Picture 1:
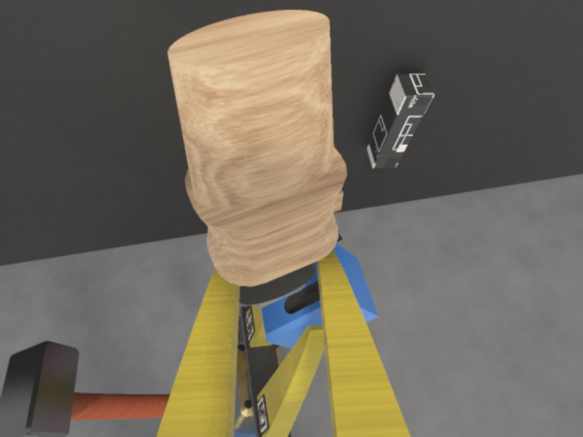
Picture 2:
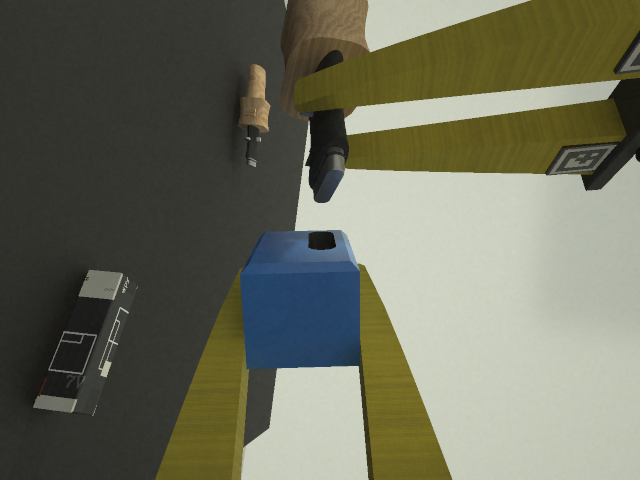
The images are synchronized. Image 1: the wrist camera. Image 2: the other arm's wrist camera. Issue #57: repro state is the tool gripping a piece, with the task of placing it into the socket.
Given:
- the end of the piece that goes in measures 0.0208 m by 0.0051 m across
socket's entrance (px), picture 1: (307, 296)
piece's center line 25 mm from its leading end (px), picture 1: (275, 257)
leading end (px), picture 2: (328, 187)
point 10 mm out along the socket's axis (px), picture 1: (292, 289)
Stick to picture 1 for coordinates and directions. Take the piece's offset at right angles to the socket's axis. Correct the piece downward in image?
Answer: No
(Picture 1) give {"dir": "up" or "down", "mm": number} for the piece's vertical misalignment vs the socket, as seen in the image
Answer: {"dir": "down", "mm": 3.3}
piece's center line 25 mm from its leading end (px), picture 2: (325, 117)
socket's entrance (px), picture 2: (321, 239)
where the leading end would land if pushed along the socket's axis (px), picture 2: (329, 241)
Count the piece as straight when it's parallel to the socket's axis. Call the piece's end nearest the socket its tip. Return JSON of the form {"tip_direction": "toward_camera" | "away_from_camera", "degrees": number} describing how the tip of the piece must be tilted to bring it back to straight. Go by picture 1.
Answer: {"tip_direction": "toward_camera", "degrees": 28}
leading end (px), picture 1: (278, 293)
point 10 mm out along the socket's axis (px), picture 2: (320, 207)
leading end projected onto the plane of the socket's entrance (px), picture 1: (303, 303)
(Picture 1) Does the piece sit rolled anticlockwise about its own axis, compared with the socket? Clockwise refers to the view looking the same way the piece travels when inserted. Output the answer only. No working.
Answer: yes
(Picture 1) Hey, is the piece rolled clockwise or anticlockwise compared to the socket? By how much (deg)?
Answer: anticlockwise, 14°
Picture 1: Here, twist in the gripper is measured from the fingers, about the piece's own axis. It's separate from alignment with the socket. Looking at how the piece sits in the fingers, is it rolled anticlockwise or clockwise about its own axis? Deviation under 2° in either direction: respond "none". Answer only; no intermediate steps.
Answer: anticlockwise
